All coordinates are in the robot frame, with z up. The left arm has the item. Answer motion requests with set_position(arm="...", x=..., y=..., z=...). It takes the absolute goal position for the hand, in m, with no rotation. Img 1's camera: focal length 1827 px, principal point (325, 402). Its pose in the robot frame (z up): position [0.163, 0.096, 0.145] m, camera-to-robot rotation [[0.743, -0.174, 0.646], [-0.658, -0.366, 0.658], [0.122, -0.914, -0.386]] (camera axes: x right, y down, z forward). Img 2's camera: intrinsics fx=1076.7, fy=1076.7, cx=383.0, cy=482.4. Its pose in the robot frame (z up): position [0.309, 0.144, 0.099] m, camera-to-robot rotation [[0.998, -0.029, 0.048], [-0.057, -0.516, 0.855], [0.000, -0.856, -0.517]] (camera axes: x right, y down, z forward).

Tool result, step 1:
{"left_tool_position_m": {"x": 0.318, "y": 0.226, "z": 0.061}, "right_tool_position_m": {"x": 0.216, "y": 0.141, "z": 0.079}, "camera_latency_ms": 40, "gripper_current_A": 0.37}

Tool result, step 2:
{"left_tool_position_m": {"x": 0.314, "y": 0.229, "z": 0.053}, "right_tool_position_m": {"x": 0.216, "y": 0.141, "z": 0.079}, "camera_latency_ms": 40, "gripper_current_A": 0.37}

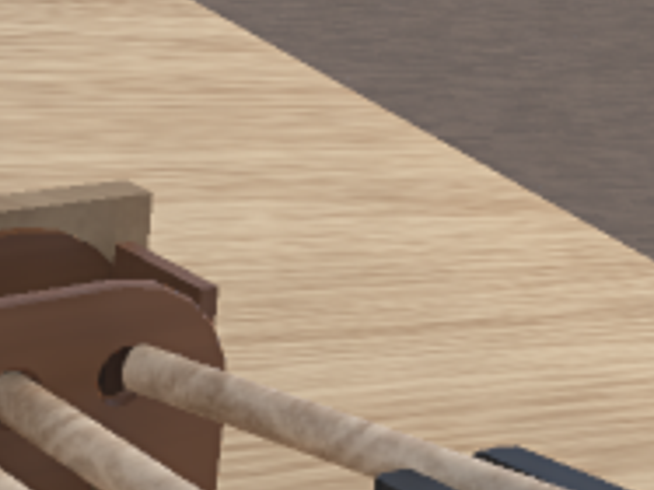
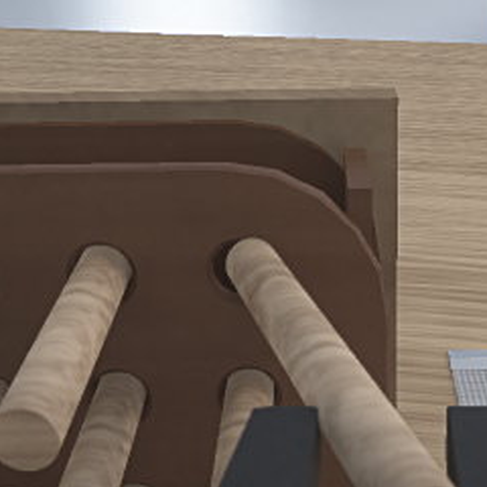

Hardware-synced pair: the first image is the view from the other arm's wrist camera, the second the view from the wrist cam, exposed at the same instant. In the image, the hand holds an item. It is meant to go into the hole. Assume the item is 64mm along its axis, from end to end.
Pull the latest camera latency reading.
40 ms
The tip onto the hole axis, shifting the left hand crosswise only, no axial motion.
set_position(arm="left", x=0.313, y=0.229, z=0.052)
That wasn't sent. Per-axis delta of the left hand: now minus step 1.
{"x": -0.004, "y": 0.003, "z": -0.008}
